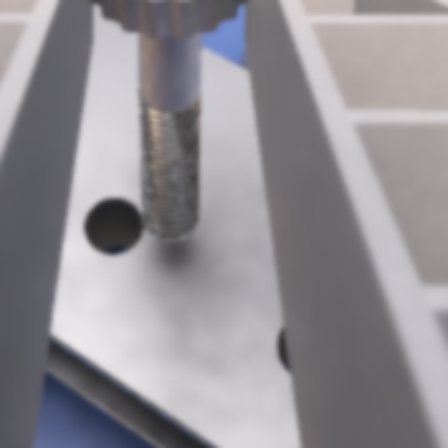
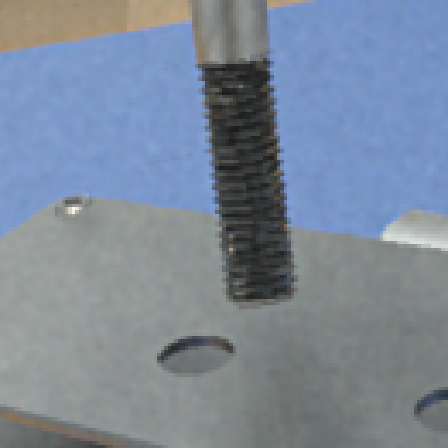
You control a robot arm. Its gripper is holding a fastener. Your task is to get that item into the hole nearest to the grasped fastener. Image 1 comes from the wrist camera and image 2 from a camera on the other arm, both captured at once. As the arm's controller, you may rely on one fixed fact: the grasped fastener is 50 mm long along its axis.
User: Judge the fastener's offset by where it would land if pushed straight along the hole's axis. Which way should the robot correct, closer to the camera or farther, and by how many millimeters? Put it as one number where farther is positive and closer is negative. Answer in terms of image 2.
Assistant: +2.9 mm
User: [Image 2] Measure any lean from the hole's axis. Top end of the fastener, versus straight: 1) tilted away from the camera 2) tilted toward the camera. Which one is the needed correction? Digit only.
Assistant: 2
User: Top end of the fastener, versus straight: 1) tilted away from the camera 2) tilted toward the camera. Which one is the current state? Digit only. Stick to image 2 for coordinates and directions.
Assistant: 1
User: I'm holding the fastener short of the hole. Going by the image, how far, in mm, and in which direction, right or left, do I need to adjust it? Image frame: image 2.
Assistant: 8.0 mm, left
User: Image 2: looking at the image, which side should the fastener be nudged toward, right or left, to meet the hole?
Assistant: left
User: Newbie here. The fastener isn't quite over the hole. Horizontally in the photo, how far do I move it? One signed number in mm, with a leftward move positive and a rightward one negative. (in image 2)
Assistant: +8.0 mm
